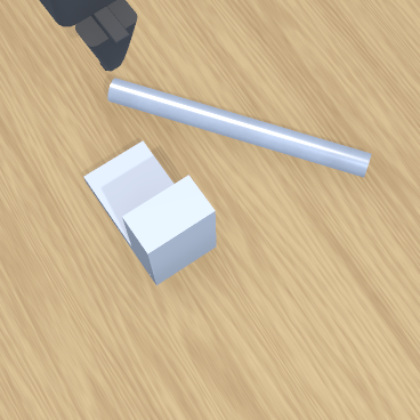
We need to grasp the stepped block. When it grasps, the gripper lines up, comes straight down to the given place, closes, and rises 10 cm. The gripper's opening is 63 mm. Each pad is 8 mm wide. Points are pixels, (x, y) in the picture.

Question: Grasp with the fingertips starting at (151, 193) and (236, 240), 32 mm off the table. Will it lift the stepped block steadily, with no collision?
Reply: Yes
